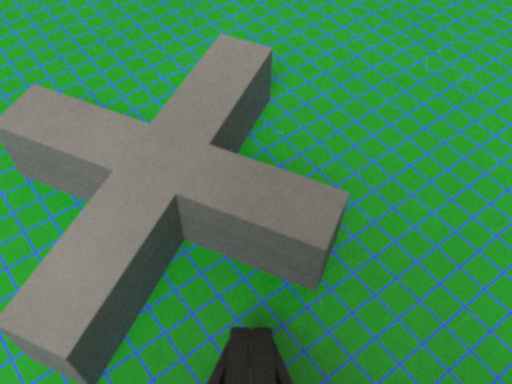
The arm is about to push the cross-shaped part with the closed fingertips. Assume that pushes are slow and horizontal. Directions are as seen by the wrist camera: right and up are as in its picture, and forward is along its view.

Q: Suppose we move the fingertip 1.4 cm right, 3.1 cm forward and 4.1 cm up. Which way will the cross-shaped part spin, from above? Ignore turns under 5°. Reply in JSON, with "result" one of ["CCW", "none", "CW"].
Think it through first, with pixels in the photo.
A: The push goes from [251, 339] to [293, 189].
In the photo, it goes mostly up.
The center of mass is at [167, 182]. Projected to the push's height, it's at [166, 176].
The push's line passes right of the center of mass.
Pushing up, right of the center of mass, turns it counterclockwise.
Answer: {"result": "CCW"}

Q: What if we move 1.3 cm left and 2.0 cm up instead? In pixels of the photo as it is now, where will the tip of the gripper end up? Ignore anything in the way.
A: [202, 267]

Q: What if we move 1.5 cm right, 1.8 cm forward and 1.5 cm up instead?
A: [300, 272]

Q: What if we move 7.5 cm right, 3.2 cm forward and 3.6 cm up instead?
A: [474, 205]
